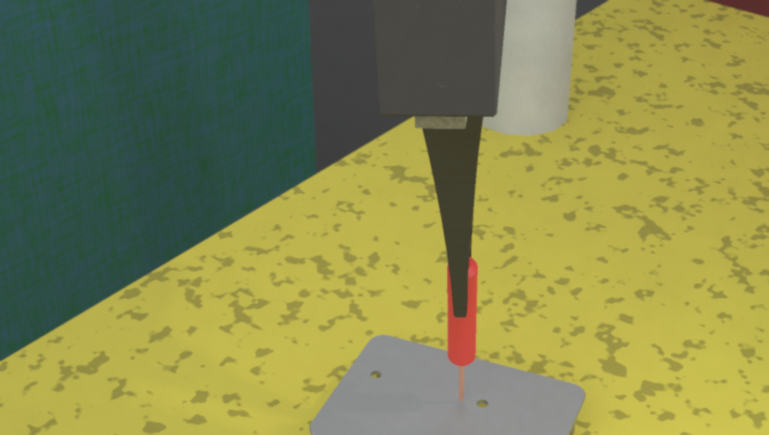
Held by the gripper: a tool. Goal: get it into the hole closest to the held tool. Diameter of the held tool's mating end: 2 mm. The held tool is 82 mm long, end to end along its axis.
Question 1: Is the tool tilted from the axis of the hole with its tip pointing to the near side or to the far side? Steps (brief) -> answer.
If it were straight, the tool would be seen about 49° from end-on
It's seen about 34° from end-on
Its top leans 49 - 34 = 15° to the near side, so its tip points to the far side
Answer: Far side
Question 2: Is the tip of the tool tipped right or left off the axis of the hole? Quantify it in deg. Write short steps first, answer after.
Tip at (461, 401)
50 mm back along its center line: (462, 321)
If it were straight, that would be at (464, 294)
The difference has a component of 1.3 px left
At about 2.85 px/mm, that's 1.3 / 2.85 = 0.5 mm
Its top leans asin(0.5 / 50) = 1° that way, so its tip points right
Answer: Right, 1 deg
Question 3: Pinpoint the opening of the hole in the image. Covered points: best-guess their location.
(482, 403)
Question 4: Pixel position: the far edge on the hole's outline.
(482, 399)
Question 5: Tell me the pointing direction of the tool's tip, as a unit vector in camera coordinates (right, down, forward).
[0.04, 0.67, 0.74]
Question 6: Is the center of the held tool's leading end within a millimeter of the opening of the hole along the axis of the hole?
Yes
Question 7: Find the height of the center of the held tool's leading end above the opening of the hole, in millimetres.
0.2 mm
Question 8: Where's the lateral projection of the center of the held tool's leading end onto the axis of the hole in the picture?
(482, 403)
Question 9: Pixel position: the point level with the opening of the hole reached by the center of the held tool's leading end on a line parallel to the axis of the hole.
(461, 402)
